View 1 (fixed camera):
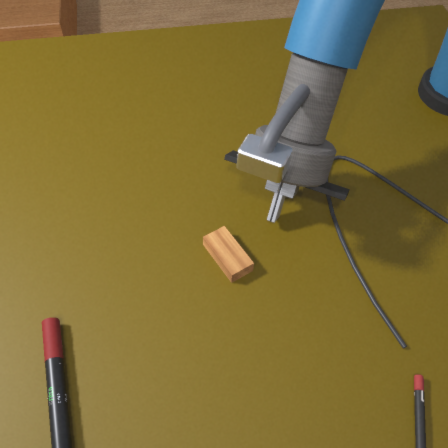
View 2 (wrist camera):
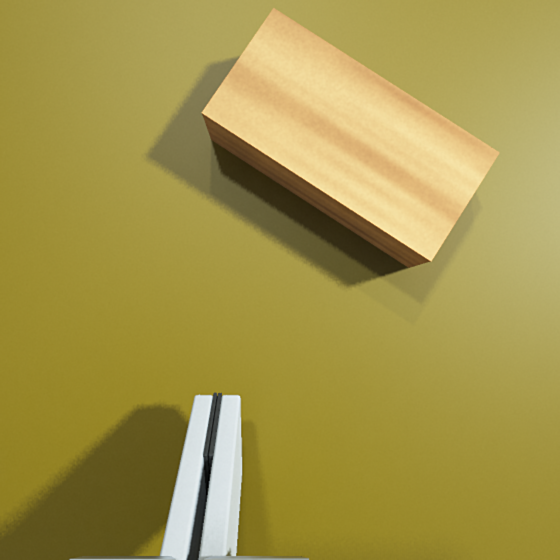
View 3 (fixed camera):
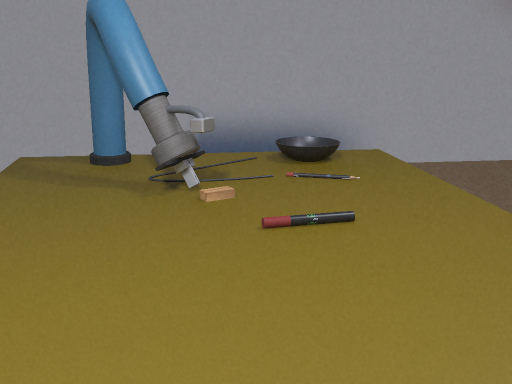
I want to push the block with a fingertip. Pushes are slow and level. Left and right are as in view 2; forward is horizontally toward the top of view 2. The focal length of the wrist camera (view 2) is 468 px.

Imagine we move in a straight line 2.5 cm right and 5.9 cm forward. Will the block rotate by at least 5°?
No.
